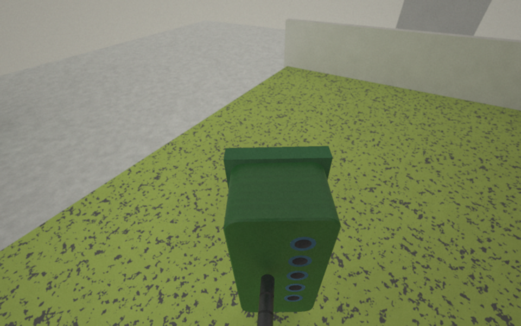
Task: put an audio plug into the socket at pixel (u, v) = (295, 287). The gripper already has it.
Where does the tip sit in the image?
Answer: [267, 277]
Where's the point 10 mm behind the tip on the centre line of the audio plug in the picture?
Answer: [266, 298]
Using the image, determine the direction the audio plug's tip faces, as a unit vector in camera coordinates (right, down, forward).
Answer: [0.08, -0.50, 0.86]
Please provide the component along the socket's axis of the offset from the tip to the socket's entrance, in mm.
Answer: 2.7 mm
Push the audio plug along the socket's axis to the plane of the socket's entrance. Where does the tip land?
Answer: [267, 271]
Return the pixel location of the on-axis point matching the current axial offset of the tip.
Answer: [295, 293]
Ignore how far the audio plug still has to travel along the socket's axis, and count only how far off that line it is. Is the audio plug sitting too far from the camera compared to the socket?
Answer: No
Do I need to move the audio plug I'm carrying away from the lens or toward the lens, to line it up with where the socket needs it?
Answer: I need to move it away from the lens.
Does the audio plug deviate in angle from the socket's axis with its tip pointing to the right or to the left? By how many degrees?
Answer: Right, 4°
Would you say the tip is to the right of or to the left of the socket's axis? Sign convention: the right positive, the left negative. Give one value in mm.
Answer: -13.2
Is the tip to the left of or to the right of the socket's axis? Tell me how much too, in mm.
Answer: Left, 13.2 mm
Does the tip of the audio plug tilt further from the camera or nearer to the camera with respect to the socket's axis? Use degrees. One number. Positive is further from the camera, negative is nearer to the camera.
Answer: 11
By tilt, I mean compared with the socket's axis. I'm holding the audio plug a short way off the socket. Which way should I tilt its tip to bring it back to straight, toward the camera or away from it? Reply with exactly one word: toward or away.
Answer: toward
